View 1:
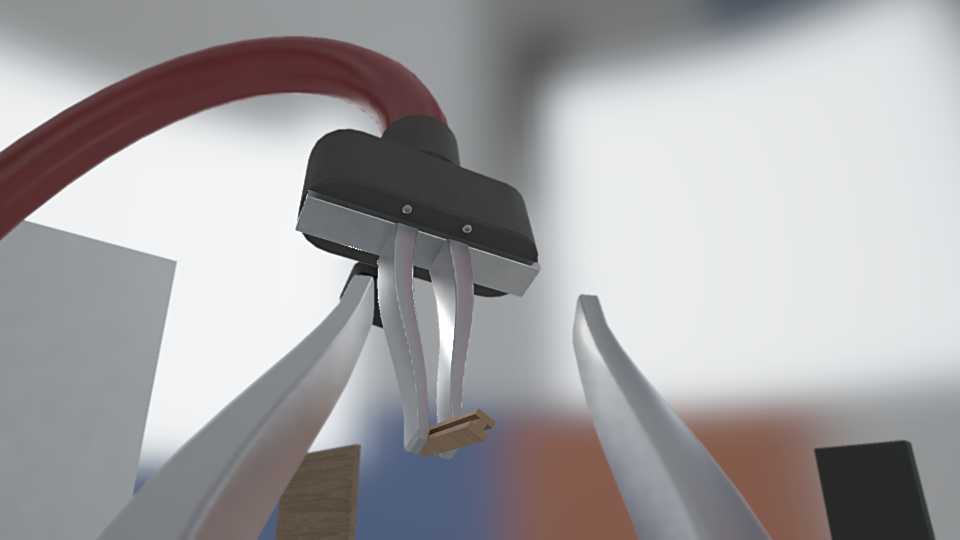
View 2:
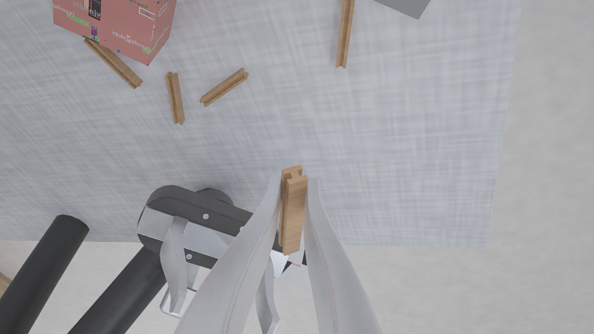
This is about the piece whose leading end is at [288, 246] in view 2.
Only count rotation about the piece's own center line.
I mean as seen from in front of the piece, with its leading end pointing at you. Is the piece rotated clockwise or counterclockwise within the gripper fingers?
clockwise

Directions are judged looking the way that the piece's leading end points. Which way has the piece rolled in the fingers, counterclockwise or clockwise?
counterclockwise
